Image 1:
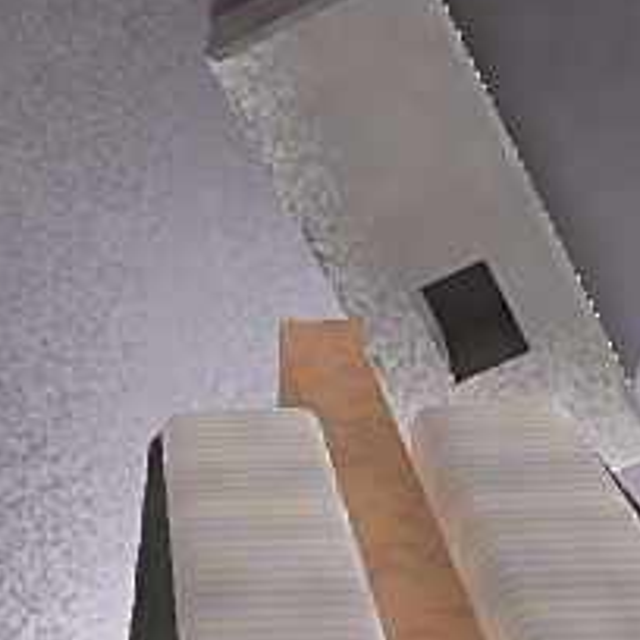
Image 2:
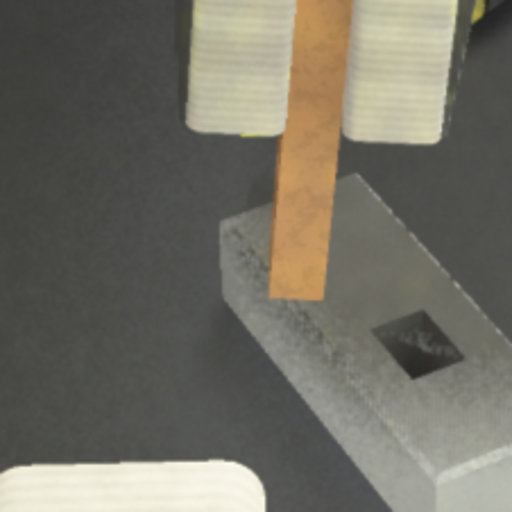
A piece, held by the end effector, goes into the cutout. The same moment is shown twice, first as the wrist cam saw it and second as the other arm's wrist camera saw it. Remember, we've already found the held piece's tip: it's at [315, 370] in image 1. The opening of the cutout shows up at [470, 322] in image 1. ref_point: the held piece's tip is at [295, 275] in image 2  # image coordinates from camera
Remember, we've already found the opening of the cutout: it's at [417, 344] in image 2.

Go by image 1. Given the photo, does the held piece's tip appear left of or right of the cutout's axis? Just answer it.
left
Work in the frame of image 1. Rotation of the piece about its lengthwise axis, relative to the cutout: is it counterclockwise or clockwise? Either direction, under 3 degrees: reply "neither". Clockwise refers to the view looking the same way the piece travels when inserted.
clockwise
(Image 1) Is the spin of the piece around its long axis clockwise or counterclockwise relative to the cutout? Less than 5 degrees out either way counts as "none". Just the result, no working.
clockwise
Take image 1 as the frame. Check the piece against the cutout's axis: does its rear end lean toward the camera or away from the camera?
toward
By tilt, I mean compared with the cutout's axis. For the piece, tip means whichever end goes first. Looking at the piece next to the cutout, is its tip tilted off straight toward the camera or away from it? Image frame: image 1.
Its tip is tilted off away from the camera.
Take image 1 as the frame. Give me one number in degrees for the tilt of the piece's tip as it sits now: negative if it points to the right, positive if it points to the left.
+6°
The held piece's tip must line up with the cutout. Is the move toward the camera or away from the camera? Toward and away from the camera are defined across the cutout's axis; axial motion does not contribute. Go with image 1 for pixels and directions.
away
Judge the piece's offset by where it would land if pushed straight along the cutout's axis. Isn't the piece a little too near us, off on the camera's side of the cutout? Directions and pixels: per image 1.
Yes
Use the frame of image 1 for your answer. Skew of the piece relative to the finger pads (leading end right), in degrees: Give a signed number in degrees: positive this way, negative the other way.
0
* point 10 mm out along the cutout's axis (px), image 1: [486, 378]
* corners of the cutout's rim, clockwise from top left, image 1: [407, 293], [484, 258], [531, 351], [455, 384]
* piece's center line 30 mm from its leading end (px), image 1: [381, 573]
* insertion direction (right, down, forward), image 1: [0.08, -0.38, 0.92]
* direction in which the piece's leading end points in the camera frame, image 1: [-0.02, -0.32, 0.95]
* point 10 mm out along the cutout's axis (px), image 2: [418, 273]
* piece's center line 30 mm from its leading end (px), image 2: [317, 33]
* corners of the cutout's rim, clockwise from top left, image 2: [369, 329], [423, 308], [467, 359], [412, 380]
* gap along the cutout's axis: 10 mm
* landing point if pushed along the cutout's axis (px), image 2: [297, 344]
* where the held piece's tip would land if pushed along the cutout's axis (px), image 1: [311, 316]
